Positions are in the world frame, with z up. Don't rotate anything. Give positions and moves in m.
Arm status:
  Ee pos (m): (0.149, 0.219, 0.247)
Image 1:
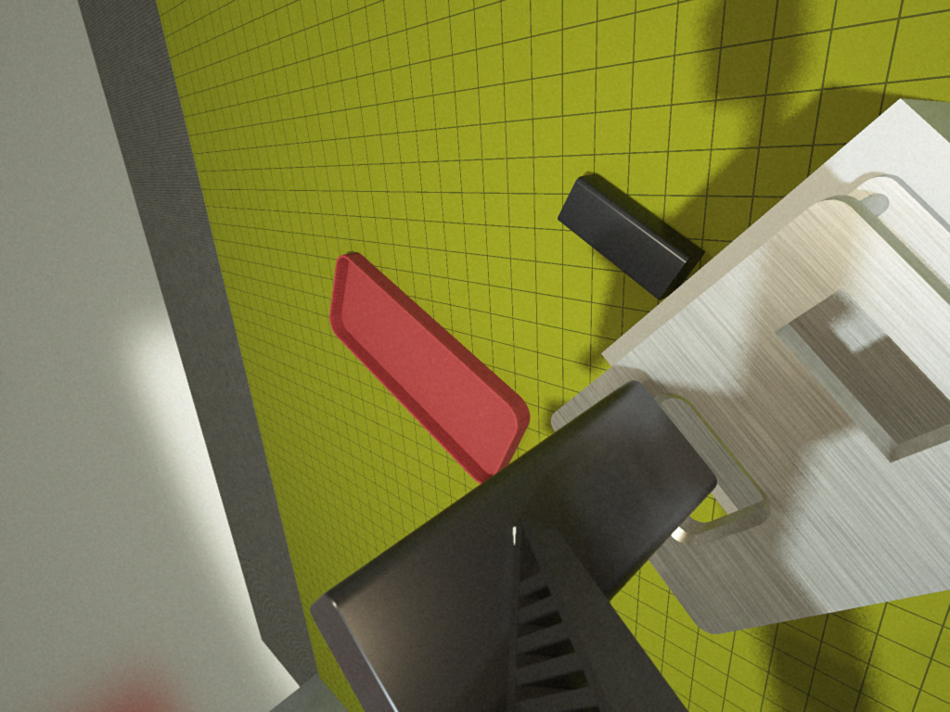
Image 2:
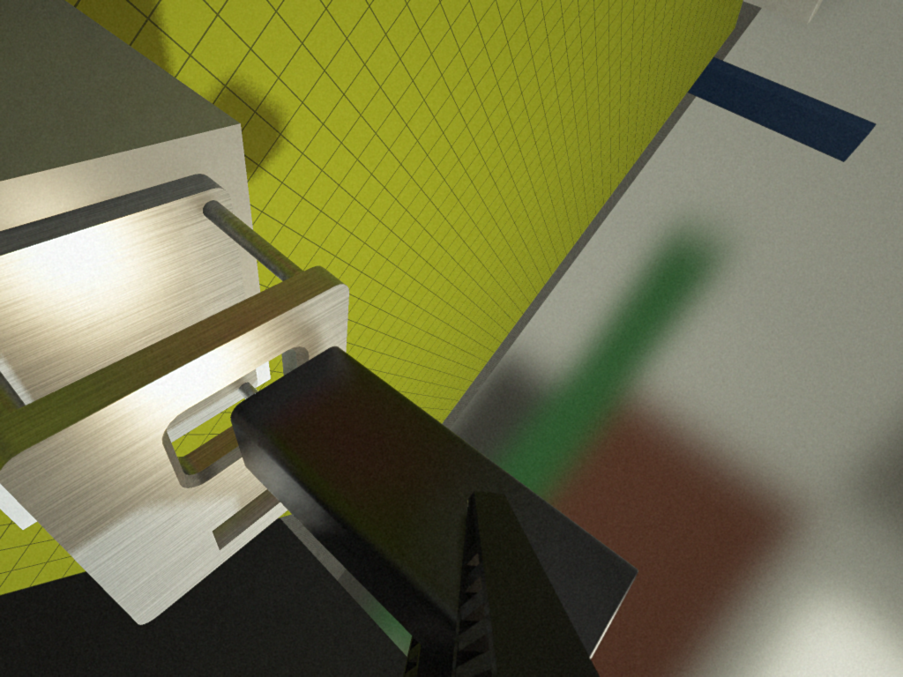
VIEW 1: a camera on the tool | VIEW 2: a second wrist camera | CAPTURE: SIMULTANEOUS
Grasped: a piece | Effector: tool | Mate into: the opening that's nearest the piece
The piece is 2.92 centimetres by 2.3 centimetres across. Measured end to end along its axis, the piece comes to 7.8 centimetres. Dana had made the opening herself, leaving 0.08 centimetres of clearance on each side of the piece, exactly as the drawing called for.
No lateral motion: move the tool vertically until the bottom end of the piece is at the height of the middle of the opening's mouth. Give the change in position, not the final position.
(0.000, 0.000, -0.004)

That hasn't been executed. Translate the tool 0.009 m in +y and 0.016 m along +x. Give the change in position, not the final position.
(0.016, 0.009, 0.000)
